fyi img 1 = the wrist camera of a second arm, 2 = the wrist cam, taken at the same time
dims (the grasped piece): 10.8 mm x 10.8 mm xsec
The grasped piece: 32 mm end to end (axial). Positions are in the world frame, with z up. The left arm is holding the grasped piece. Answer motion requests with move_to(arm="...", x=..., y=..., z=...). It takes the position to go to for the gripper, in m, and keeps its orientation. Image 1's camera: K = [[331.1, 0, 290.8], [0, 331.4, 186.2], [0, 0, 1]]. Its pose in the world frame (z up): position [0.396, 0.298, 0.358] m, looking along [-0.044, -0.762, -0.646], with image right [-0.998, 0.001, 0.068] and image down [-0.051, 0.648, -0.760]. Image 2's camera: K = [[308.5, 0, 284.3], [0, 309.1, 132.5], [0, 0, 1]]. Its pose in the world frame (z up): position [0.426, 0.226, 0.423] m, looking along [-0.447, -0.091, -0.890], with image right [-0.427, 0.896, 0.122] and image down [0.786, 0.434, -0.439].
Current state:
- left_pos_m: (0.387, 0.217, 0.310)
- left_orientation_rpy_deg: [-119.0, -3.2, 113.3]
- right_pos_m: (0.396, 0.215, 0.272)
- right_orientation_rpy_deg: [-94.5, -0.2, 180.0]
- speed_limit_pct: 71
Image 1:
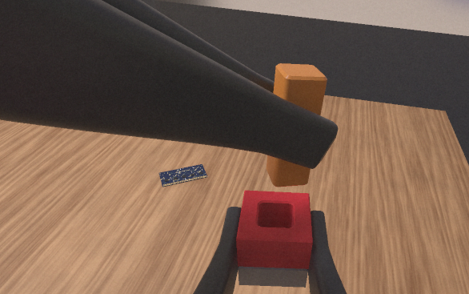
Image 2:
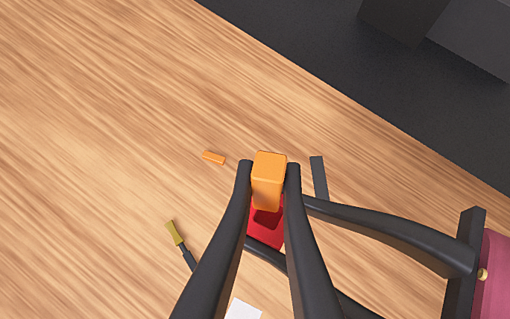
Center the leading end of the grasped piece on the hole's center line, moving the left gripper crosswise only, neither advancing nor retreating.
move_to(arm="left", x=0.390, y=0.220, z=0.310)
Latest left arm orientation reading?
[-119.0, -3.2, 113.3]
